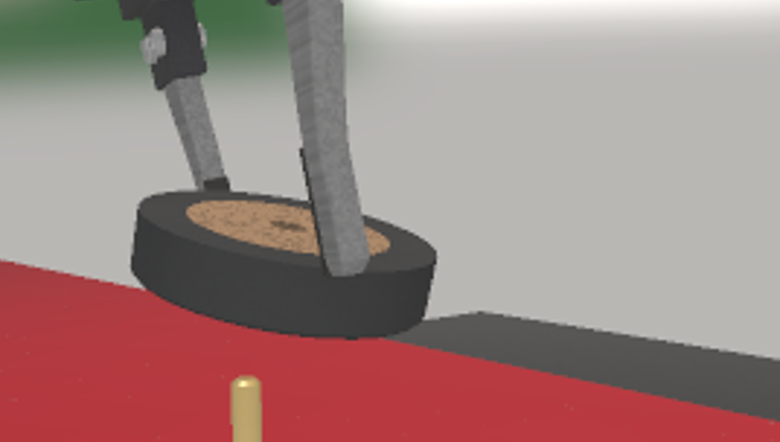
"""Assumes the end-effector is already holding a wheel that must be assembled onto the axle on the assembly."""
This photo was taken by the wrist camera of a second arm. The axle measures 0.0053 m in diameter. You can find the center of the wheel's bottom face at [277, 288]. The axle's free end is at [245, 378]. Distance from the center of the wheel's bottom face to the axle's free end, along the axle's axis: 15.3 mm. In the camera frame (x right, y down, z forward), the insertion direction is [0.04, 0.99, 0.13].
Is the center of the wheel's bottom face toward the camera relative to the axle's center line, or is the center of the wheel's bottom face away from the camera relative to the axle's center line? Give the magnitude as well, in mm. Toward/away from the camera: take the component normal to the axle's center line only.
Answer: Unclear from this view: somewhere between 0.0 mm and 10.0 mm away. I'd look again from closer, or from another side.
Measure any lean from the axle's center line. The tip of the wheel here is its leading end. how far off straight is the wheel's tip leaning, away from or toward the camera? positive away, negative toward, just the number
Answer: +9°
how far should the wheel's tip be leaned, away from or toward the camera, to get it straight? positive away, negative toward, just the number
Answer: -9°
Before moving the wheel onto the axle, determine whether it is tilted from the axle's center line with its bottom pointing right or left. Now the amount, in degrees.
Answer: left, 11 deg
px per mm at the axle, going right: 5.7
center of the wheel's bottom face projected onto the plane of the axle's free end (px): [280, 373]
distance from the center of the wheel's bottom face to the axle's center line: 7.1 mm
